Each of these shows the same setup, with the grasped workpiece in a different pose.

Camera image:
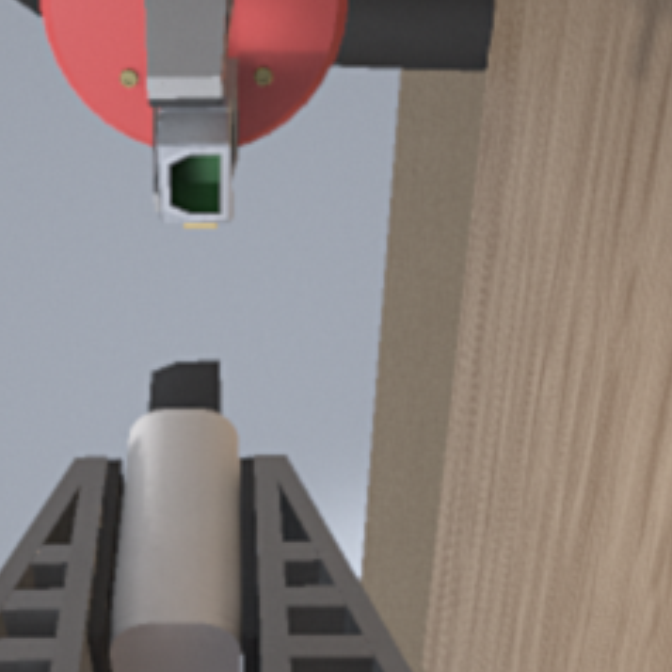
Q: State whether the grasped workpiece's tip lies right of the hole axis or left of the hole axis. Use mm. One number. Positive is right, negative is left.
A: 0.0
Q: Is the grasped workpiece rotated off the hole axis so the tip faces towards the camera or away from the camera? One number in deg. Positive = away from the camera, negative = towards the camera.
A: 0
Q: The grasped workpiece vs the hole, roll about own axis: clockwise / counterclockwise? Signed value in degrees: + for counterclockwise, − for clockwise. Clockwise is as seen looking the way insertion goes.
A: 0
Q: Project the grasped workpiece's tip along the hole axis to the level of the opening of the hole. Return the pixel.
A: (195, 185)
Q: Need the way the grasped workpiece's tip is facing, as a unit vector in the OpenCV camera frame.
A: [0.00, -0.68, 0.73]

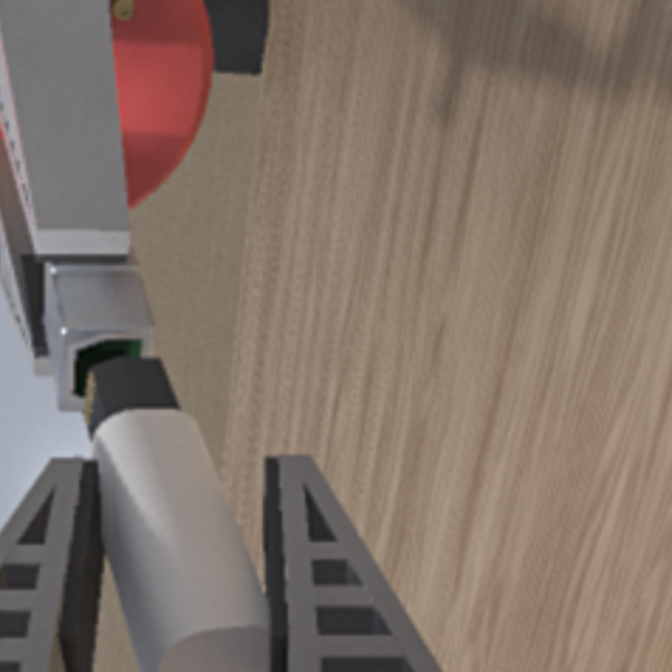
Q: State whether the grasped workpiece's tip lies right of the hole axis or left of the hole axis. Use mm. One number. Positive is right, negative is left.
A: 1.3
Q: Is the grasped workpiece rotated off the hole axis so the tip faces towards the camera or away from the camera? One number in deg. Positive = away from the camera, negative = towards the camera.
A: -1
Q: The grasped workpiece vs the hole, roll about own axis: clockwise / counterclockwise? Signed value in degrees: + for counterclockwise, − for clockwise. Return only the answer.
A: -5
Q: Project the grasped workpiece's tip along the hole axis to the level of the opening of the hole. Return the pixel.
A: (111, 352)
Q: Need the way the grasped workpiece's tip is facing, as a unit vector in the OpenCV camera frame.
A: [-0.28, -0.70, 0.66]

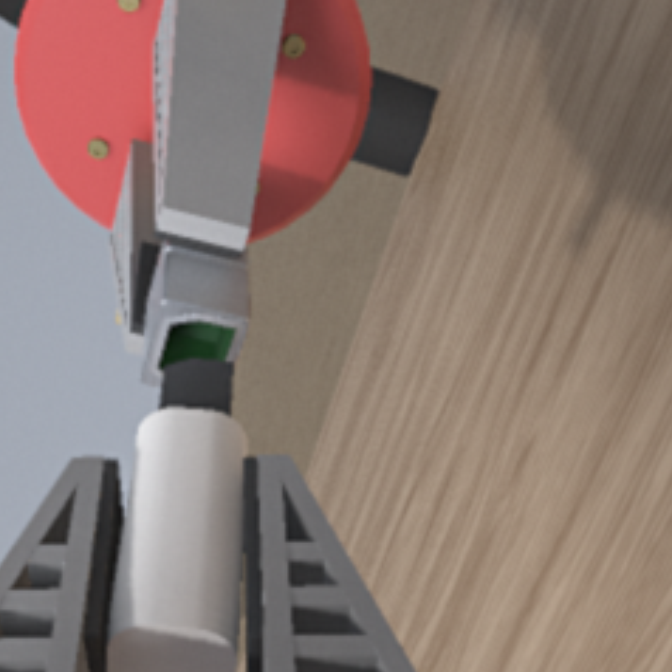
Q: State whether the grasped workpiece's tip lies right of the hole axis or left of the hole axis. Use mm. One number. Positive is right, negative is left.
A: 0.6
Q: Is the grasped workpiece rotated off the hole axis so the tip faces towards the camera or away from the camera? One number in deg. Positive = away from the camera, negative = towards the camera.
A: -1
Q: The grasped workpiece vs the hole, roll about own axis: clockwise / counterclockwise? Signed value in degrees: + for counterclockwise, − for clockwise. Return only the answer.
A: 12
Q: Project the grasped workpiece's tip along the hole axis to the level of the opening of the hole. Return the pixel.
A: (198, 343)
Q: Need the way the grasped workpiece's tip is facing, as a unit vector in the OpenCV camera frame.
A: [0.04, -0.69, 0.72]

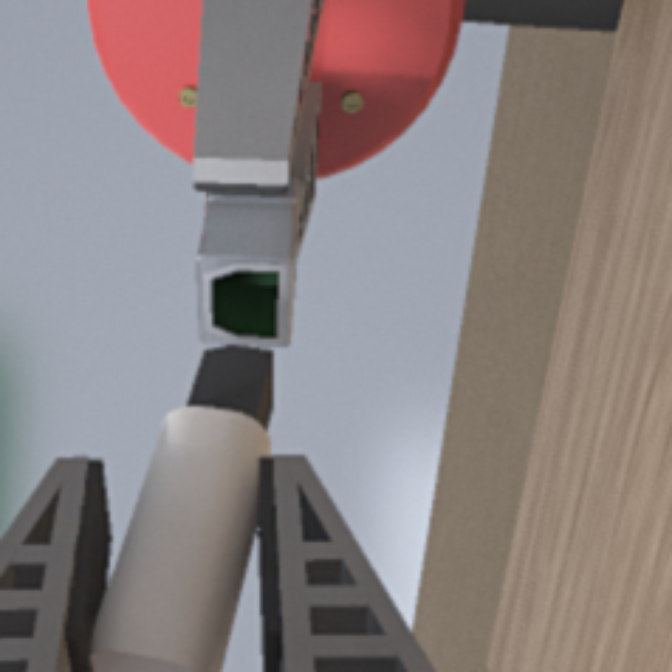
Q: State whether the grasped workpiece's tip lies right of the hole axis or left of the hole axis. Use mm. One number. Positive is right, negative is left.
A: 0.6
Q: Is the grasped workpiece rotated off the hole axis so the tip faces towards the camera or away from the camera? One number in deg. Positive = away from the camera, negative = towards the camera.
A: -7
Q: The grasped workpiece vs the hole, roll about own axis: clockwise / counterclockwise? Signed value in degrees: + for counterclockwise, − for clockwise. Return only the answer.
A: 0
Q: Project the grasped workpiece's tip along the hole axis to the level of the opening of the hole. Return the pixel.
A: (246, 318)
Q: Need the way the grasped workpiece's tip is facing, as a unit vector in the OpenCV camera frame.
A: [0.22, -0.79, 0.58]
